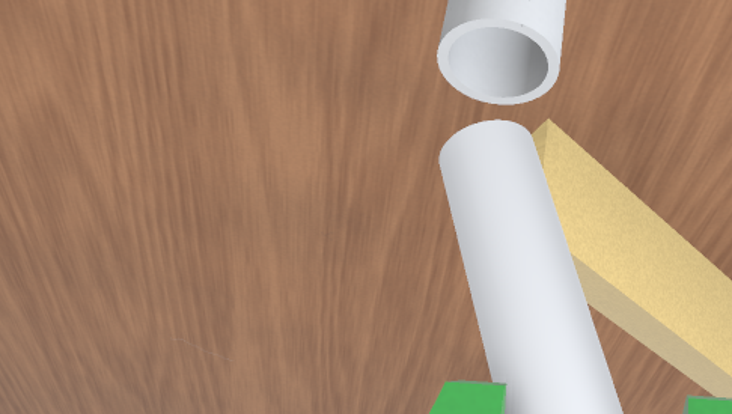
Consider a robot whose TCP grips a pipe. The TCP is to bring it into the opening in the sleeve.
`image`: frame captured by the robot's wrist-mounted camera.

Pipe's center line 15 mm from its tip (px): (519, 269)
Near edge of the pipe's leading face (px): (490, 120)

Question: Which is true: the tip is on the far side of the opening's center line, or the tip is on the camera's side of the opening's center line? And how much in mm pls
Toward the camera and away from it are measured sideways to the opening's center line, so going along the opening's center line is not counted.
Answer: 1.0 mm to the far side

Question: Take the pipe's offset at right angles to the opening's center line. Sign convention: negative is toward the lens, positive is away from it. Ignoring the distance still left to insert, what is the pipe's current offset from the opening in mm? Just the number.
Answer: 1.0
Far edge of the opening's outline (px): (493, 96)
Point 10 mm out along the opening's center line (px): (487, 131)
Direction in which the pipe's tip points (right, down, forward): [-0.25, -0.75, 0.61]

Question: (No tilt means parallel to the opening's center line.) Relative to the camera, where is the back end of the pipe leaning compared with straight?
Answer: Toward the camera
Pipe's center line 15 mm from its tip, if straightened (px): (468, 274)
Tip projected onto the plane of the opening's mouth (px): (499, 69)
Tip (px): (486, 152)
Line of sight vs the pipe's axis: 51.3°
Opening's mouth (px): (498, 63)
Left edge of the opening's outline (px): (448, 55)
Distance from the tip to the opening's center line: 1.0 mm
